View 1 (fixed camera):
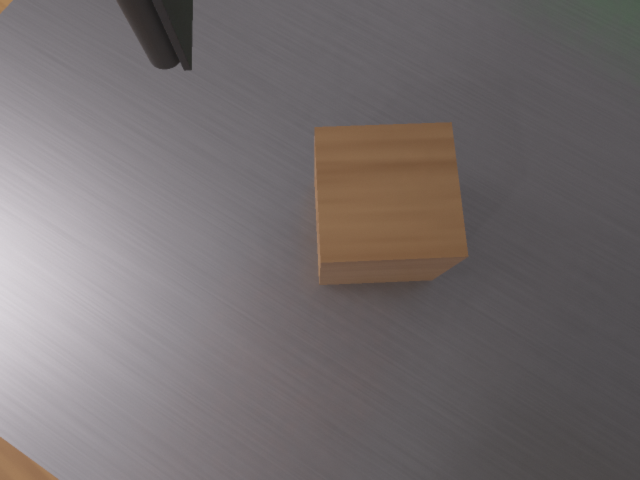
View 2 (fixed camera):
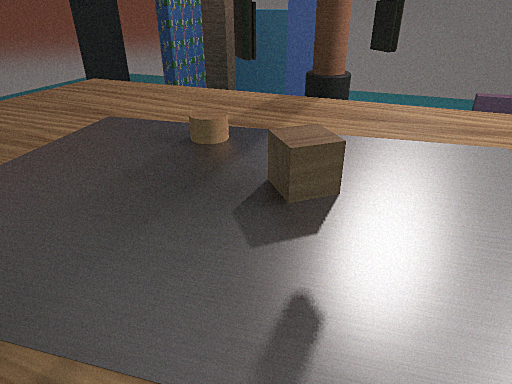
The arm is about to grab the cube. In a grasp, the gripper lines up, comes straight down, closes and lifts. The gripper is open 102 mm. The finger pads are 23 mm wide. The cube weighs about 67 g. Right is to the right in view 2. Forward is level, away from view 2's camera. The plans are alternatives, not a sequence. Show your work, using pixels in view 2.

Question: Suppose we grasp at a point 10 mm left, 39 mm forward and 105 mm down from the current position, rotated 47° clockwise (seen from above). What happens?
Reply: Open fingertips: (245, 157) and (345, 177)
Their height above the table: 8 mm
Way in: clear.
The fingers overlap it by 40 mm from their tips.
They meet a corner or a slope.
That's too steep for friction to hold.
Answer: It slips out as the fingers close.

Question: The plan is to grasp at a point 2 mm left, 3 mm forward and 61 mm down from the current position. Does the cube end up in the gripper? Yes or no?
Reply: Open fingertips: (249, 142) and (364, 127)
Their height above the table: 52 mm
Way in: clear.
Between the pads: nothing. They close 4 mm short of it.
Answer: No

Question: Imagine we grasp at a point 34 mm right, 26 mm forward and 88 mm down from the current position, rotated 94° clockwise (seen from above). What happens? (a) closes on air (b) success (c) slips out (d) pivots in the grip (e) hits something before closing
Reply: Open fingertips: (319, 136) and (375, 178)
Their height above the table: 25 mm
Way in: clear.
Between the pads: nothing. They close 2 mm to the side of it.
Answer: a

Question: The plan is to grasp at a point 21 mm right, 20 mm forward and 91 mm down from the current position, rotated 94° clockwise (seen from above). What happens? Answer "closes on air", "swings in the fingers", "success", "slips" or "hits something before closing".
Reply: Open fingertips: (308, 141) and (361, 186)
Their height above the table: 22 mm
Way in: clear.
The fingers overlap it by 26 mm from their tips.
Width at the pads: 48 mm
Once gripped, the pads press on it head-on.
Weight: about 67 g
Center of mass: (303, 161), 22 mm horizontally from the middle of where it's gripped
The pads can hold that.
Answer: success

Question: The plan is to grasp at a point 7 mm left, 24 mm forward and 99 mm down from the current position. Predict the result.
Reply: Open fingertips: (244, 175) and (347, 159)
Their height above the table: 14 mm
Way in: clear.
The fingers overlap it by 34 mm from their tips.
Width at the pads: 47 mm
Once gripped, the pads press on it head-on.
Weight: about 67 g
Center of mass: (303, 161), 10 mm horizontally from the middle of where it's gripped
The pads can hold that.
Answer: It's held firmly, and lifts cleanly.
